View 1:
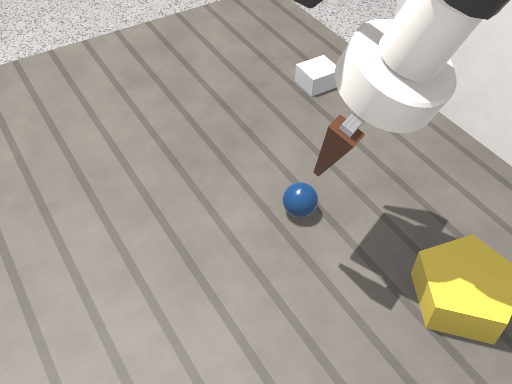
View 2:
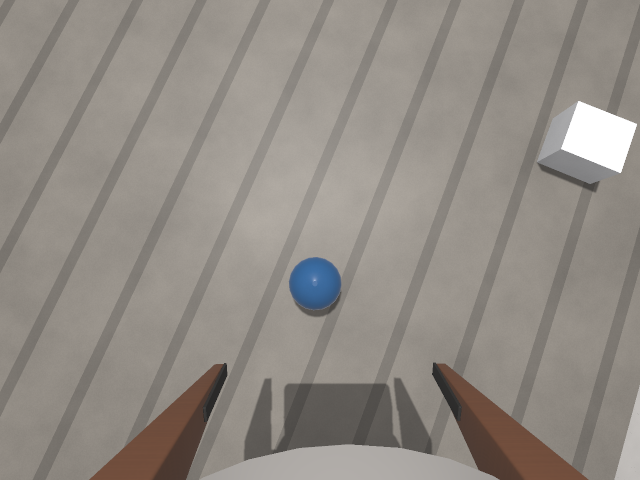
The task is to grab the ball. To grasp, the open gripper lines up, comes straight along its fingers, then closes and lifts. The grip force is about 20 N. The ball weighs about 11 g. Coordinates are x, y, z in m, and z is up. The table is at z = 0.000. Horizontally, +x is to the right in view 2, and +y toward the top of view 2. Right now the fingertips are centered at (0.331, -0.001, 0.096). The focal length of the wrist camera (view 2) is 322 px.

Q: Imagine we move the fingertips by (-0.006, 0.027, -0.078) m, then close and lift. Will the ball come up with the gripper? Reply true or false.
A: true
